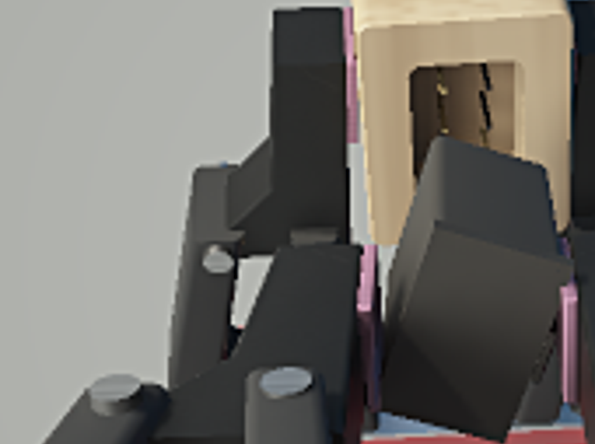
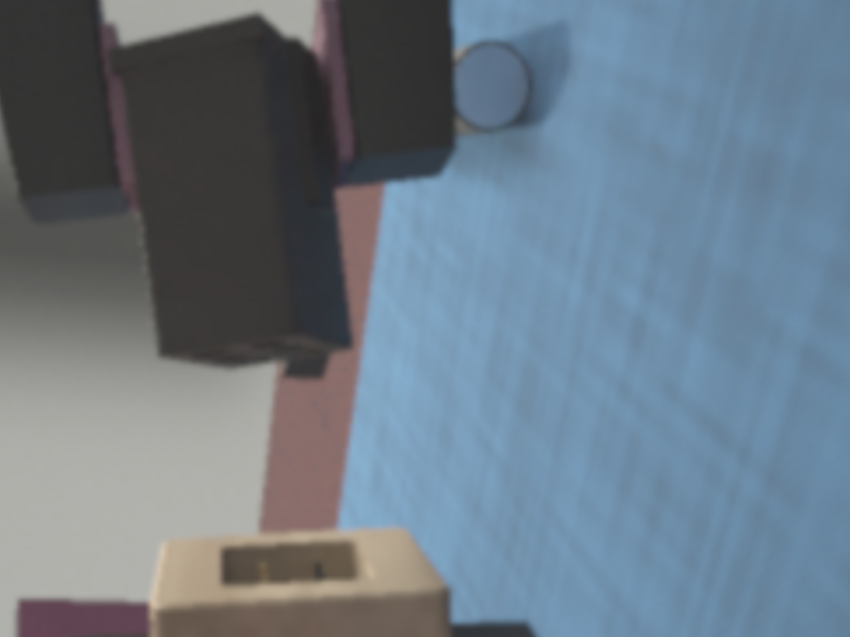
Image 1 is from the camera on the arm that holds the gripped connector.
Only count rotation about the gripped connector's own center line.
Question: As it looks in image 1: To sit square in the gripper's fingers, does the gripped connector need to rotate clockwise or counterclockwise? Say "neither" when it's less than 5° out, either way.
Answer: counterclockwise

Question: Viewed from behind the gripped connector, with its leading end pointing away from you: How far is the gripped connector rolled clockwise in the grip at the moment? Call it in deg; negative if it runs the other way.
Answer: +20

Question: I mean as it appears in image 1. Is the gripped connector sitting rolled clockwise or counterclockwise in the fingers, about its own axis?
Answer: clockwise
